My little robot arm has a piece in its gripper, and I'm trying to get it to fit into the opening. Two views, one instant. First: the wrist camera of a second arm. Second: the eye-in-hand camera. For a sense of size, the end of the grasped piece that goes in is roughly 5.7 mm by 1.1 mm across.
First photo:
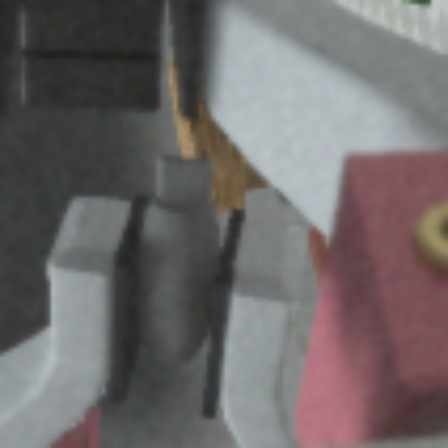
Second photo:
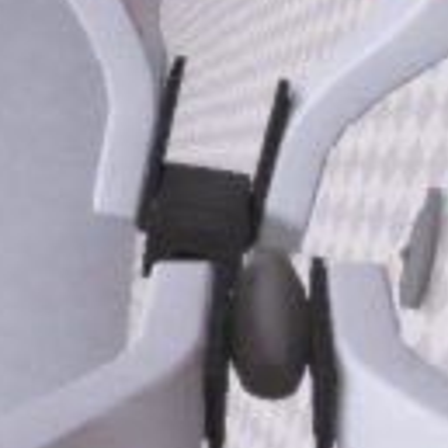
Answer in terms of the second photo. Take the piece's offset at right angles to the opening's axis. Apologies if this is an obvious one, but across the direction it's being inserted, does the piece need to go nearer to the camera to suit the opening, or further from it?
further
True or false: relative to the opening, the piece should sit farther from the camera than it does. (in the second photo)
True
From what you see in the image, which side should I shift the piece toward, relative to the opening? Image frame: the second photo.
The left
